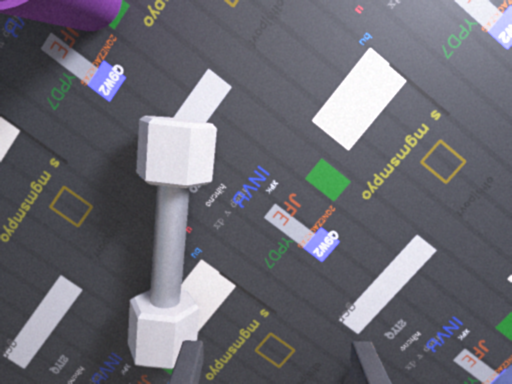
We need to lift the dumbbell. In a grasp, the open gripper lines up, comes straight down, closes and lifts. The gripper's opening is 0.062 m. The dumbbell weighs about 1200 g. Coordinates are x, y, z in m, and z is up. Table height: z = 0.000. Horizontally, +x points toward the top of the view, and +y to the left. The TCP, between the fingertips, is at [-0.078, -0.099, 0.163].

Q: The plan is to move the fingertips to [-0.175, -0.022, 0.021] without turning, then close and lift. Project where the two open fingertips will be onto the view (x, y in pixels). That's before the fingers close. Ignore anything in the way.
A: [140, 347] and [213, 347]

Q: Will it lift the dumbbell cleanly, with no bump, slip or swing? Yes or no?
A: No
